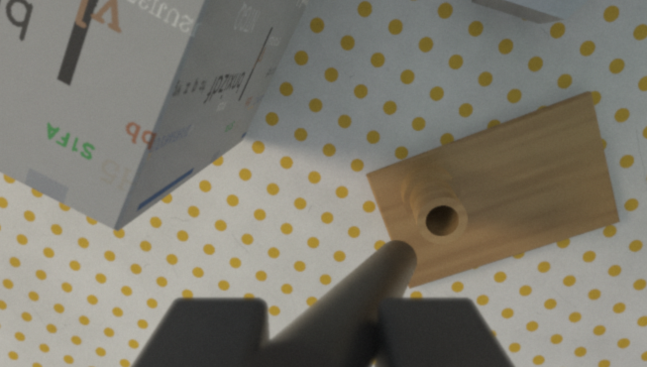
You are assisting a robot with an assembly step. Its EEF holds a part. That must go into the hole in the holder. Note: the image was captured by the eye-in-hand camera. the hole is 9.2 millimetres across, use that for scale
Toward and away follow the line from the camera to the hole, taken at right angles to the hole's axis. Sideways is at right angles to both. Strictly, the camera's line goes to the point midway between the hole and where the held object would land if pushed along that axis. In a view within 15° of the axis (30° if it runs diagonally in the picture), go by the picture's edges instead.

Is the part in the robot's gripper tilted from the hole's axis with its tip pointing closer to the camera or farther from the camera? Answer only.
farther
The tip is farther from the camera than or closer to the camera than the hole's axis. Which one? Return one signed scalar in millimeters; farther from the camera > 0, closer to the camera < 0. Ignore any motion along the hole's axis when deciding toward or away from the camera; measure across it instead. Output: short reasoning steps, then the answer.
Tip at [396, 260], hole at [442, 221]
Gap along the axis ≈ 32.4 mm
Pushed straight in, it lands at [388, 213]
Its miss has a component of 23.4 px closer to the camera
Scale that way ≈ 3.37 px/mm
Offset = 23.4 / 3.37 = 6.9 mm
=> -6.9
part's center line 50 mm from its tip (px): [348, 323]
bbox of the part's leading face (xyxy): [376, 240, 417, 280]
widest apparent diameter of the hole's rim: 34 px
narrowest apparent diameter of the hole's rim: 30 px
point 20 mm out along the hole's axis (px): [455, 248]
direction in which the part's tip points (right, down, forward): [0.26, -0.08, 0.96]
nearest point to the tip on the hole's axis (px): [465, 270]
